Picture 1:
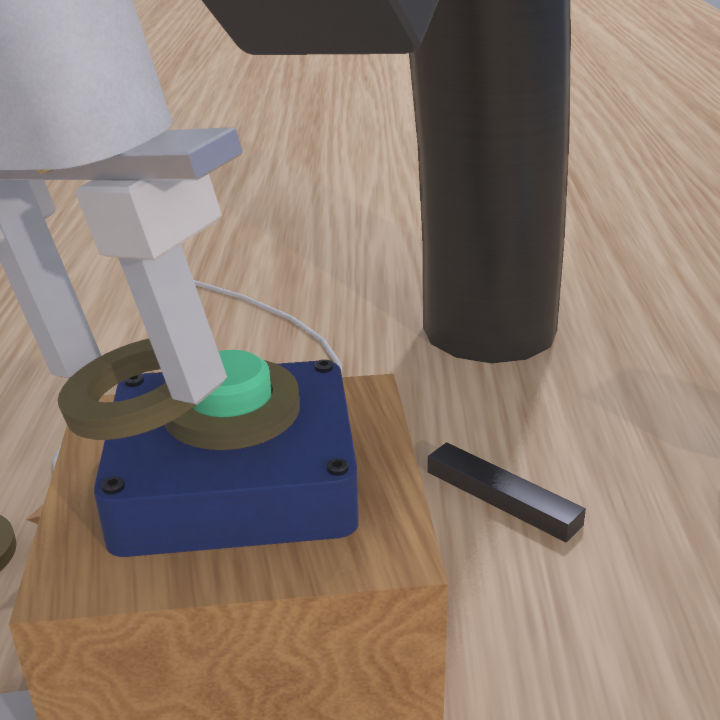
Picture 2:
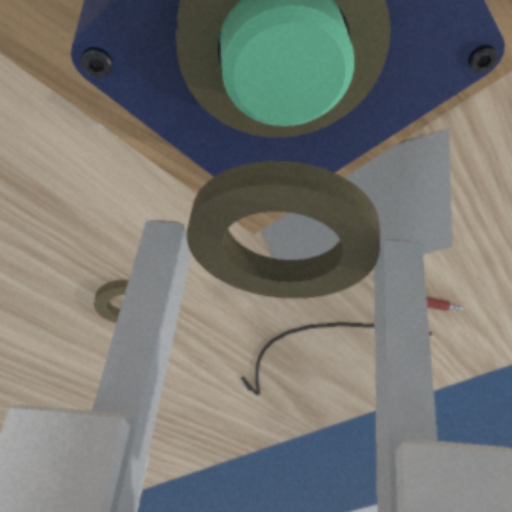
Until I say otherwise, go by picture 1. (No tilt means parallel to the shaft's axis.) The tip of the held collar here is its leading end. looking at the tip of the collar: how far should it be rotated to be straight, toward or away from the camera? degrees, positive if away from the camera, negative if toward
+4°

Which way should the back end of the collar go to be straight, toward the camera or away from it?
Toward the camera, by 4°.

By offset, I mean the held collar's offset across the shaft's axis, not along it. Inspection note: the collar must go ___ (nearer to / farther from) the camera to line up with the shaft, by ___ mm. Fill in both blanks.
Farther from, 21.2 mm

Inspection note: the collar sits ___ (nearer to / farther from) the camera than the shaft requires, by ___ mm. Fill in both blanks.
Nearer to, 21.2 mm

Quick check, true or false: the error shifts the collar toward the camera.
True

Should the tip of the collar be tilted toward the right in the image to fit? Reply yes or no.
no

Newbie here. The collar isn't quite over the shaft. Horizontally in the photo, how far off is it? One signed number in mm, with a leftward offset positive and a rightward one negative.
+24.4 mm

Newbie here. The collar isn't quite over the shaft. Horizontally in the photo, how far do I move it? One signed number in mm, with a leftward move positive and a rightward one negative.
-24.4 mm

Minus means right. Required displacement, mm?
-24.4 mm
